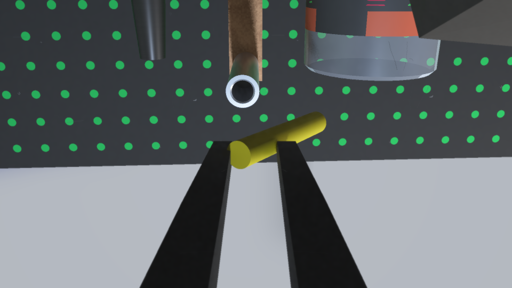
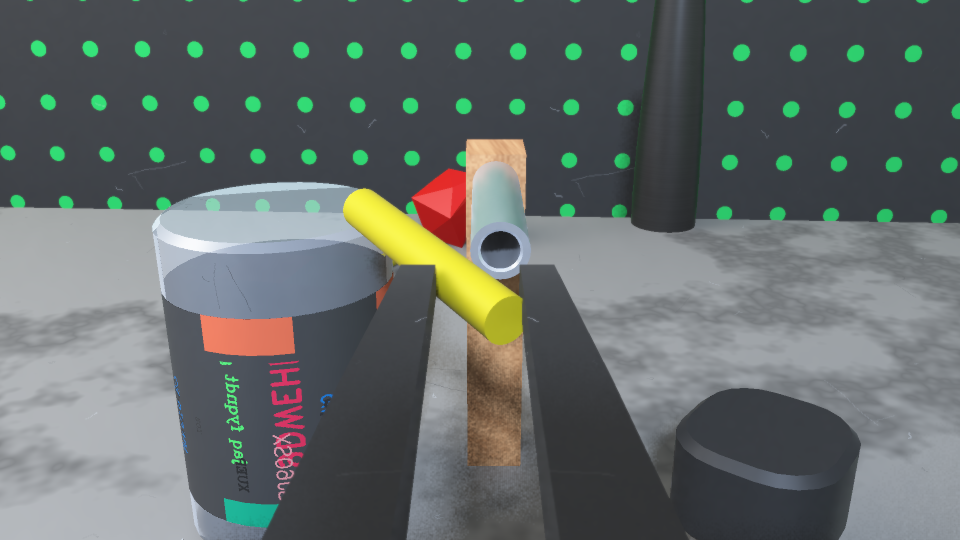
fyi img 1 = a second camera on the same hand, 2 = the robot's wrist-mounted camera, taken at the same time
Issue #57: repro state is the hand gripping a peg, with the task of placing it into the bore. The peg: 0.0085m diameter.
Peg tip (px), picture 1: (316, 122)
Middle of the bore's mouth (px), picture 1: (242, 91)
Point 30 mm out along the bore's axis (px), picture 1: (240, 112)
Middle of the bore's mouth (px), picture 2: (500, 250)
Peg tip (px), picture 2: (362, 208)
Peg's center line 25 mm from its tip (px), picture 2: (417, 250)
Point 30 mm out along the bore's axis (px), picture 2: (504, 303)
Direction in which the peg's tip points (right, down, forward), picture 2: [-0.52, -0.38, 0.77]
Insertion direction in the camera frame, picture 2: [0.00, -0.35, 0.94]
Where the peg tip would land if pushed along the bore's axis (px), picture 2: (365, 201)
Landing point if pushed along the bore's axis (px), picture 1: (314, 118)

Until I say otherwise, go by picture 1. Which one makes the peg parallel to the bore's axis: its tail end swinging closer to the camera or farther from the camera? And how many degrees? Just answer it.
12° farther

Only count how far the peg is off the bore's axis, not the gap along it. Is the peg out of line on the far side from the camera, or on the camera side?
On the far side from the camera, 16.6 mm.

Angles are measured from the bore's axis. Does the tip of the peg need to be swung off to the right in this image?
No.

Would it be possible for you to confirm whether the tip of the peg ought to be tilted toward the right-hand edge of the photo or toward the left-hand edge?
It ought to be tilted toward the left-hand edge.

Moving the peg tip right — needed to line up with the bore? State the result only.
No

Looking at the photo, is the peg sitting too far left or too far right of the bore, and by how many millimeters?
Too far right, 26.5 mm

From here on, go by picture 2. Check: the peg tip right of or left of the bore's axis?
Left

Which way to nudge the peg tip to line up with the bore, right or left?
Right
